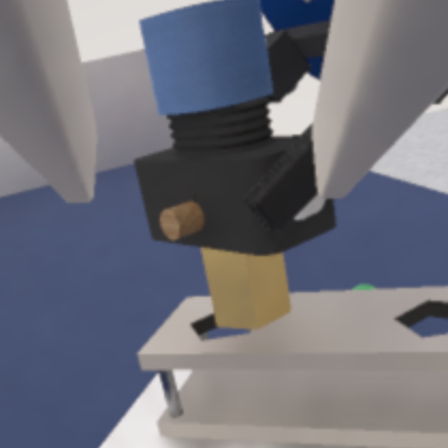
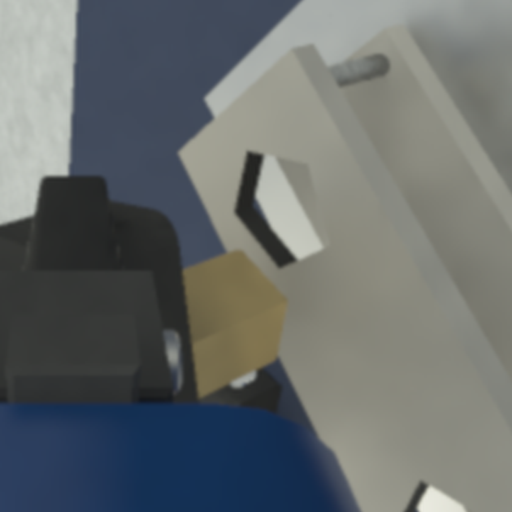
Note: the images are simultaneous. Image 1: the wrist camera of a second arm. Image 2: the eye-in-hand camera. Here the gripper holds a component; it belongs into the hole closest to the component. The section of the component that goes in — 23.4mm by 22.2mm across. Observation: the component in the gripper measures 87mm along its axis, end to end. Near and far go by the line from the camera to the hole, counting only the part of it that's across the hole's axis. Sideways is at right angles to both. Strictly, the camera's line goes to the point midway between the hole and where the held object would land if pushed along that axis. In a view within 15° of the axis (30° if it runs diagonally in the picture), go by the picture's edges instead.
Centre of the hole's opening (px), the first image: (225, 322)
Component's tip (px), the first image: (252, 315)
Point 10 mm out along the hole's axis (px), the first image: (220, 296)
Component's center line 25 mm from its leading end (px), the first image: (239, 238)
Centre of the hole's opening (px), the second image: (277, 208)
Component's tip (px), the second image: (248, 303)
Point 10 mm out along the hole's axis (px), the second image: (241, 221)
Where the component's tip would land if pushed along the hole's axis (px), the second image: (276, 290)
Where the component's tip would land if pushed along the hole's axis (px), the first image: (257, 339)
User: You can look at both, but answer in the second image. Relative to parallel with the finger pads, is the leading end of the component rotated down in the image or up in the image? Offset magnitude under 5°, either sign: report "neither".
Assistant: neither
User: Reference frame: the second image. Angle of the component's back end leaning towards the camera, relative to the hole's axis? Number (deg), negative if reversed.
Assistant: 2
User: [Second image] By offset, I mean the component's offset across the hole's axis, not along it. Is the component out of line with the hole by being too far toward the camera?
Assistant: No
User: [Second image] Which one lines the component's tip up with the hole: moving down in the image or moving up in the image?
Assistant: Up
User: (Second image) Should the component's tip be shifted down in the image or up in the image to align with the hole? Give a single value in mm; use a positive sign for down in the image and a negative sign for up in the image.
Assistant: -15.6
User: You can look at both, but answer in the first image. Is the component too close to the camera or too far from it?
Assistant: Too close
